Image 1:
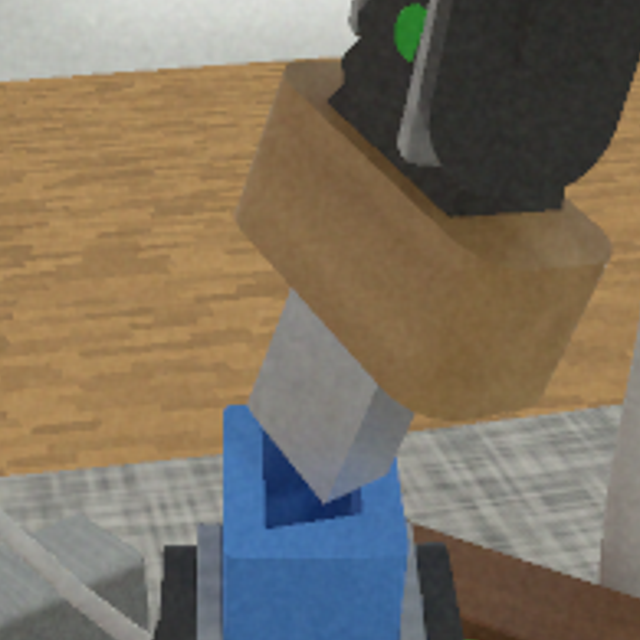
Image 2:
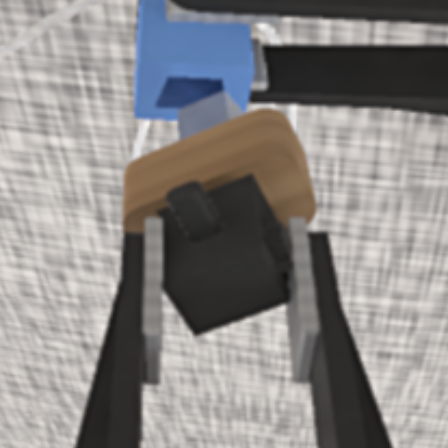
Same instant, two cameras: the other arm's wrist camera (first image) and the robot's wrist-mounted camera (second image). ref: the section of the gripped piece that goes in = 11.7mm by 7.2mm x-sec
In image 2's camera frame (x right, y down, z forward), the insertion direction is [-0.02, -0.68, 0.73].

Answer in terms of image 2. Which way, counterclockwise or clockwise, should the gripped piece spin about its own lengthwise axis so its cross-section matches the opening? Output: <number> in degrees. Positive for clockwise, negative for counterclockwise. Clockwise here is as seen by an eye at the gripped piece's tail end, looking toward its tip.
30
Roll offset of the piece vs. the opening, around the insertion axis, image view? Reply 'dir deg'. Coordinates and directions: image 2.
ccw 30
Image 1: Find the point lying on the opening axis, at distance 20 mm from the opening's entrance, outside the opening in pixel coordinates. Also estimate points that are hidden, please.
[320, 274]
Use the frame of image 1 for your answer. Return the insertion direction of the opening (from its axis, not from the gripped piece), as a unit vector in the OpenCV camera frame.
[0.00, 0.85, 0.52]
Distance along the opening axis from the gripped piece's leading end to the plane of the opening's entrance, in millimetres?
5.2 mm
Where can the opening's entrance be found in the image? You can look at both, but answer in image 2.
[192, 93]
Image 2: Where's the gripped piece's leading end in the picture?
[210, 116]
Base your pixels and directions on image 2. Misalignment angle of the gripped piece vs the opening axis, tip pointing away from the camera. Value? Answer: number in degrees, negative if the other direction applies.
16
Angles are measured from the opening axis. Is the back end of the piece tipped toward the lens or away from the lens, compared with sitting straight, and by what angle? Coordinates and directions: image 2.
Toward the lens, 16°
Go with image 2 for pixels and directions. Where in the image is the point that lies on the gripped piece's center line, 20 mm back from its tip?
[216, 189]
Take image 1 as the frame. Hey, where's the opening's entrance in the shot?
[311, 476]
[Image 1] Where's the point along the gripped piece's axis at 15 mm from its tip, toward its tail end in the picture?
[385, 296]
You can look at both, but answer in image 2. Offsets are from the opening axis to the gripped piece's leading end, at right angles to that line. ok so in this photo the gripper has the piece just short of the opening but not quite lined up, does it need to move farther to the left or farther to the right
farther to the left
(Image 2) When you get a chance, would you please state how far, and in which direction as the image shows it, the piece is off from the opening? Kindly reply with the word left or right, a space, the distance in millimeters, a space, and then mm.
right 2.6 mm
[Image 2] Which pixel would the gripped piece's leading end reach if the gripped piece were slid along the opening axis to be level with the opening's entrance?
[208, 92]
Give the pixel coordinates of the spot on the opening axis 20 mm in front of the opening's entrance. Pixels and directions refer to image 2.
[196, 189]
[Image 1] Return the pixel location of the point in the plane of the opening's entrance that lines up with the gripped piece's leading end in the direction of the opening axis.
[317, 498]
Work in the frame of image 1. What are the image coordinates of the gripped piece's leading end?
[320, 449]
